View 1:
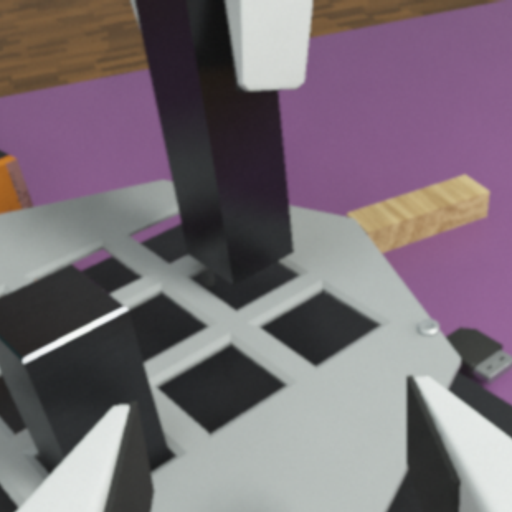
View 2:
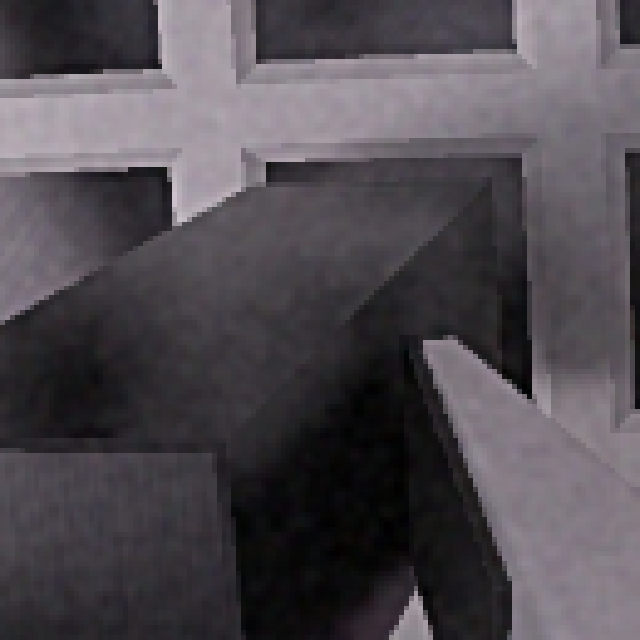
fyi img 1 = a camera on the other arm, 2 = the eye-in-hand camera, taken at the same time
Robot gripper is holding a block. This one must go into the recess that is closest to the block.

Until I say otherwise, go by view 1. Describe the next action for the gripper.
It's lined up and straight, so push it straight in.
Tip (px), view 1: (240, 254)
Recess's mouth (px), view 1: (243, 272)
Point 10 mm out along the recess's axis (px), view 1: (239, 246)
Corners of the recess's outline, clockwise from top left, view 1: (186, 273), (249, 240), (300, 271), (235, 308)
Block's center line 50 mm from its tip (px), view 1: (216, 98)
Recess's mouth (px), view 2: (397, 289)
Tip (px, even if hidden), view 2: (377, 302)
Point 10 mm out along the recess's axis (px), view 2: (376, 310)
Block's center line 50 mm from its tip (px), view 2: (231, 451)
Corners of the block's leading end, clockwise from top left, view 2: (256, 190), (488, 183), (499, 415), (273, 416)
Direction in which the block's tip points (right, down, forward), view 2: [0.26, -0.25, 0.93]
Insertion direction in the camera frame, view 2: [0.26, -0.25, 0.93]
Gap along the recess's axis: 7.2 mm
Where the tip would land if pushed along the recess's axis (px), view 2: (392, 287)
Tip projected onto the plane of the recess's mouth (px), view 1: (243, 273)
